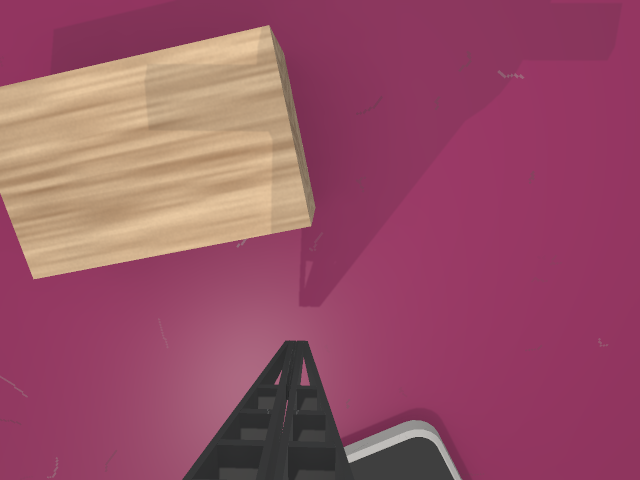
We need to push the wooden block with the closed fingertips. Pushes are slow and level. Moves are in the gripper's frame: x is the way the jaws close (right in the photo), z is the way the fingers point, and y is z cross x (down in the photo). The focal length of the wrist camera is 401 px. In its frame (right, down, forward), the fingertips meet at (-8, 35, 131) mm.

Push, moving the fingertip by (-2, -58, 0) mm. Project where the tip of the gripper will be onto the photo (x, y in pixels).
(289, 168)

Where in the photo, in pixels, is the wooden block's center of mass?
(165, 159)

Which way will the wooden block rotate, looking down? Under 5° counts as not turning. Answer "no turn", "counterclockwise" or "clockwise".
counterclockwise
